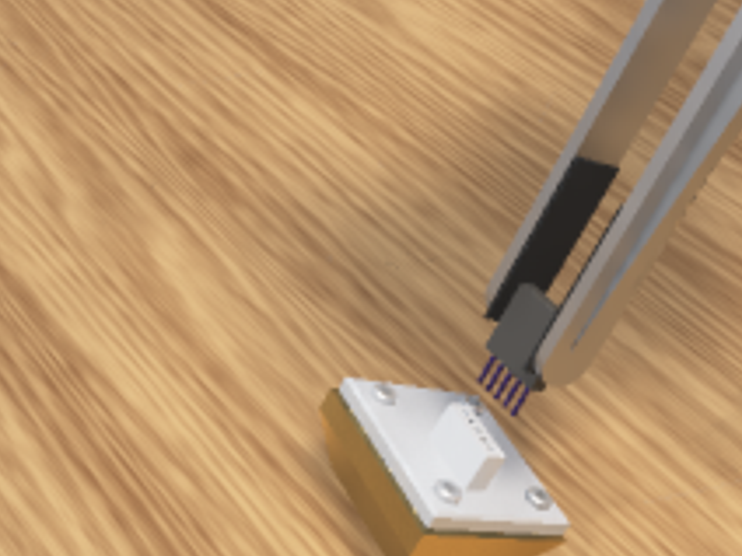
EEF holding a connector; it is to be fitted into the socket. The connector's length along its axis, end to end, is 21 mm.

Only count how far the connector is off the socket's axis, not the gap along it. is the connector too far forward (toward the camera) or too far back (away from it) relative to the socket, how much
too far forward, 4.4 mm

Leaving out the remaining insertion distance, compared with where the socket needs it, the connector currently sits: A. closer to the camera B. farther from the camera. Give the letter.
A

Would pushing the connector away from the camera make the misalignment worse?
No
